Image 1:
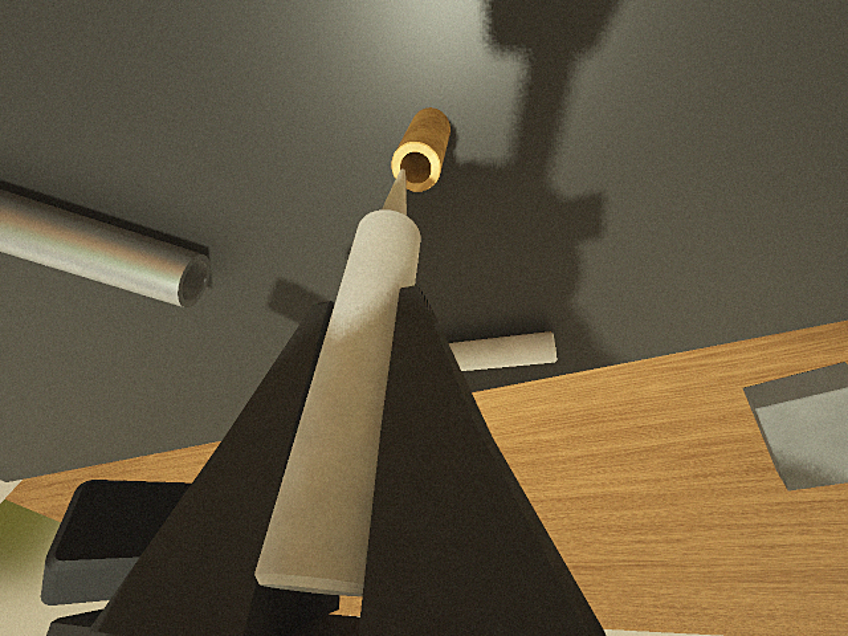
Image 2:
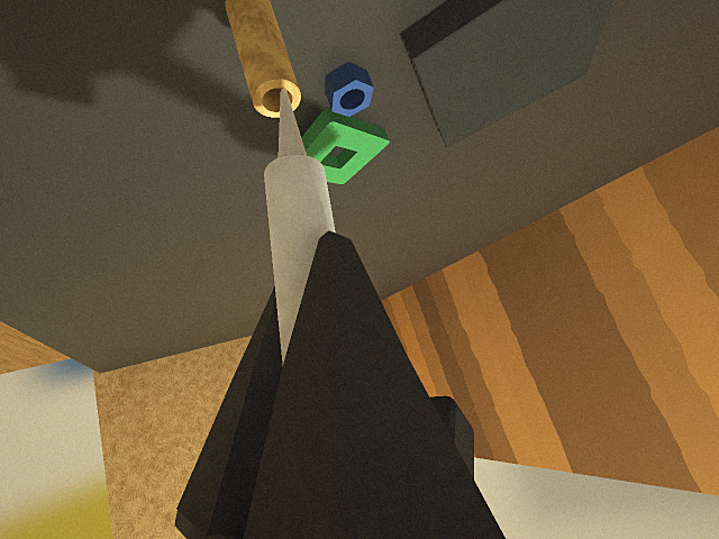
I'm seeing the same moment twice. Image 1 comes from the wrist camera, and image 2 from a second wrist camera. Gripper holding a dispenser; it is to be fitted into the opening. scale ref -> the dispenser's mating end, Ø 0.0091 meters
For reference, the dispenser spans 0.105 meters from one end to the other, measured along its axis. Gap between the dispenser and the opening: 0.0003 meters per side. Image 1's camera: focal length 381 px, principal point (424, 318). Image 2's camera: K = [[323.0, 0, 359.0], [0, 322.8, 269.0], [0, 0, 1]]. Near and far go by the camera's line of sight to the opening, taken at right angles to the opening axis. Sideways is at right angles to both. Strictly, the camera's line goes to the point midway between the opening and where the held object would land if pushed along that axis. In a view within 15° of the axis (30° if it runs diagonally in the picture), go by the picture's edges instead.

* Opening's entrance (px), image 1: (415, 168)
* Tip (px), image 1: (402, 171)
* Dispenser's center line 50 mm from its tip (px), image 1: (377, 291)
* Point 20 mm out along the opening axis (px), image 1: (404, 196)
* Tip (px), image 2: (283, 91)
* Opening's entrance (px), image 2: (277, 100)
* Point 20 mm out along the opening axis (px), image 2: (294, 154)
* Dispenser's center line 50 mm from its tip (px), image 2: (303, 238)
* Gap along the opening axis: 0 mm
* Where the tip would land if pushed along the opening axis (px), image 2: (283, 90)
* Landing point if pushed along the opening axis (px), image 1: (402, 171)
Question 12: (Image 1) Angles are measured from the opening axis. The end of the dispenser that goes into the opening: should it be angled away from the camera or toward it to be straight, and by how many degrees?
Away from the camera, 7°
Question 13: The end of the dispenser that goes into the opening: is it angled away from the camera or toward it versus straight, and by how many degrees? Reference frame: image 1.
Toward the camera, 7°
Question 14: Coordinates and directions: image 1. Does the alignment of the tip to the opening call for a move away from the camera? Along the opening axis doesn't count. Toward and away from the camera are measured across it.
No
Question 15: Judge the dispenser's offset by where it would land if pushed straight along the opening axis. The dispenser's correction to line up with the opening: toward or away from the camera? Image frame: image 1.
Toward
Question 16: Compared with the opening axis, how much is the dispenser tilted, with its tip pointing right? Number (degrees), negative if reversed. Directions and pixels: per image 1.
-6
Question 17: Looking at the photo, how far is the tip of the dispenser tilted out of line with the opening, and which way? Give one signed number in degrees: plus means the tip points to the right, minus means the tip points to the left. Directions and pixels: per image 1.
-6°
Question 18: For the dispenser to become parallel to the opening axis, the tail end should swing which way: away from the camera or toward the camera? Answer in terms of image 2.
Away
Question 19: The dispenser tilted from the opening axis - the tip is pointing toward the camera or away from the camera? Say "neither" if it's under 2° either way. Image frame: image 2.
Away
